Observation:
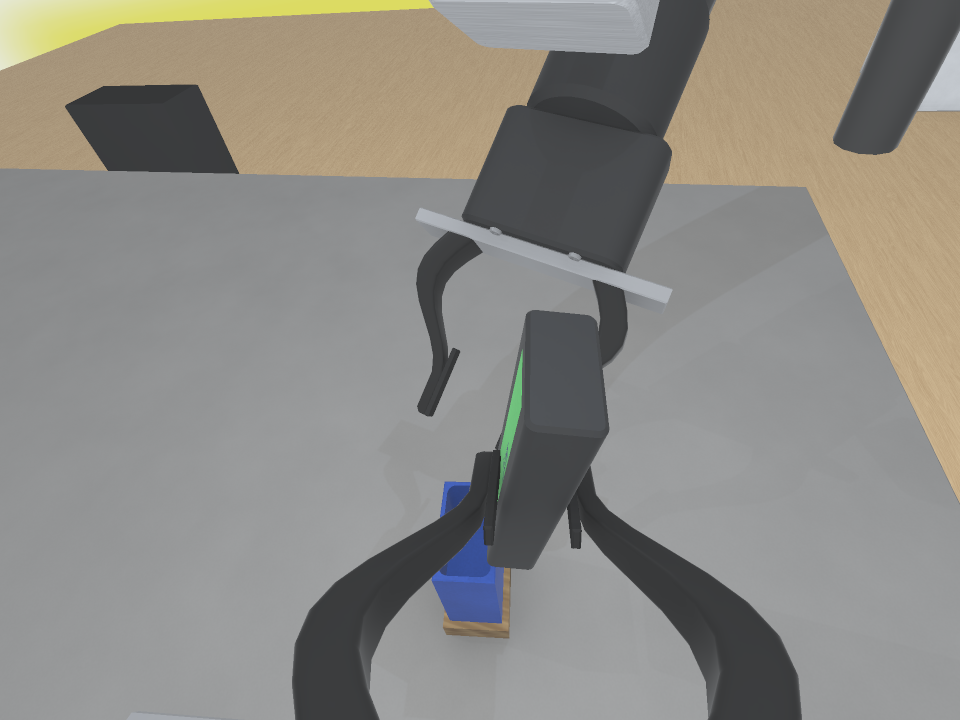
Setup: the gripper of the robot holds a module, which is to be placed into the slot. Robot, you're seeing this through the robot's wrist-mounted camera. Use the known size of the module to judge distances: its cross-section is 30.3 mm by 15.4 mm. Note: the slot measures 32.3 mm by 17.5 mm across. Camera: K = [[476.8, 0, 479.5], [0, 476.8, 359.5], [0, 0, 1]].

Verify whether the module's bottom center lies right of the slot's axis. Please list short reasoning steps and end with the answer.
Bottom at [511, 521], slot at [467, 528]
Gap along the axis ≈ 5.1 mm
Pushed straight in, it lands at [512, 528]
Its miss has a component of 43.9 px right
Scale that way ≈ 2.89 px/mm
Offset = 43.9 / 2.89 = 15.2 mm
Answer: Yes

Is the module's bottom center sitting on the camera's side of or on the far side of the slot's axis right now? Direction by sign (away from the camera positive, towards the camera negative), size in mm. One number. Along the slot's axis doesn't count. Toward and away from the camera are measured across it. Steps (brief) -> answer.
Bottom at [511, 521], slot at [467, 528]
Gap along the axis ≈ 5.1 mm
Pushed straight in, it lands at [512, 528]
Its miss has a component of 7.5 px towards the camera
Scale that way ≈ 2.8 px/mm
Offset = 7.5 / 2.8 = 2.7 mm
Answer: -2.7

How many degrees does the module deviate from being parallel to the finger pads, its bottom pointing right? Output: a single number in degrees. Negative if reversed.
-9

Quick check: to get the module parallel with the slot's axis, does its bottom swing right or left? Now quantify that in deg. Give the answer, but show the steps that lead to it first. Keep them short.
Bottom at [511, 521]
50 mm back along its center line: [535, 452]
If it were straight, that would be at [505, 439]
The difference has a component of 26.5 px right
At about 3.87 px/mm, that's 26.5 / 3.87 = 6.8 mm
Its top leans asin(6.8 / 50) = 8° that way, so its bottom points left
Answer: Right, 8°

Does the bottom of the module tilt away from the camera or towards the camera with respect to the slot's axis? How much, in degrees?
Away, 6°
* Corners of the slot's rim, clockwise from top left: [448, 485], [495, 486], [490, 577], [436, 575]
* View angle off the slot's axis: 24°
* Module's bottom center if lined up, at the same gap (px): [466, 521]
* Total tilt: 10°
